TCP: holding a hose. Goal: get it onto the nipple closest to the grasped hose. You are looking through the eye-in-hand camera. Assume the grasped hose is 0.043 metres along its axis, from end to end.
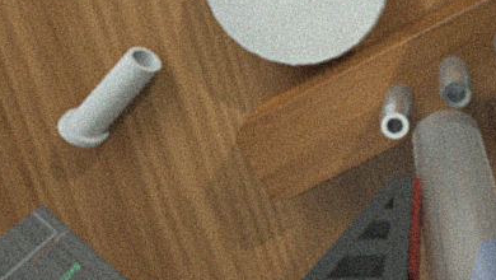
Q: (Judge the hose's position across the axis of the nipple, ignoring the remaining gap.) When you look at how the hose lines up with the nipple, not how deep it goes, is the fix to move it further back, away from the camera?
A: No
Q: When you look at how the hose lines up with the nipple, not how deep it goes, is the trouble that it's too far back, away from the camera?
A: Yes
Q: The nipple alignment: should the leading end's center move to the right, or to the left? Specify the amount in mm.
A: 3.4 mm right
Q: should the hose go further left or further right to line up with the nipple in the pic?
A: further right
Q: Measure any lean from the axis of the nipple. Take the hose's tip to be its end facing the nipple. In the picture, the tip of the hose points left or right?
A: left
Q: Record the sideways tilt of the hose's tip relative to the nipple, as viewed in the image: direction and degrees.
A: Left, 5°
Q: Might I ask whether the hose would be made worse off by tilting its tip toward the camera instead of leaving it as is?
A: Yes
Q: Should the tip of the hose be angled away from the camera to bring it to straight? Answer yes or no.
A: yes
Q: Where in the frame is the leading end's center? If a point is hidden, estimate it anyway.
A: [446, 136]
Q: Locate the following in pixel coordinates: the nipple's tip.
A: [456, 94]
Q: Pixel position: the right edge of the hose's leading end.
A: [479, 130]
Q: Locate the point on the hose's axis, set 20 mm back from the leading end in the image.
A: [461, 213]
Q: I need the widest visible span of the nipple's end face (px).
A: 27
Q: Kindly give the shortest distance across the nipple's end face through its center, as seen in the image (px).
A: 26
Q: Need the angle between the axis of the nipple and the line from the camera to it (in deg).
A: 22
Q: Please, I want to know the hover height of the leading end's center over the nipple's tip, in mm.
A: 15.0
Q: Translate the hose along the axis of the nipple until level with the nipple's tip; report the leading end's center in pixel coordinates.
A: [444, 107]
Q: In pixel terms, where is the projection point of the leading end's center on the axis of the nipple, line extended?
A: [460, 121]
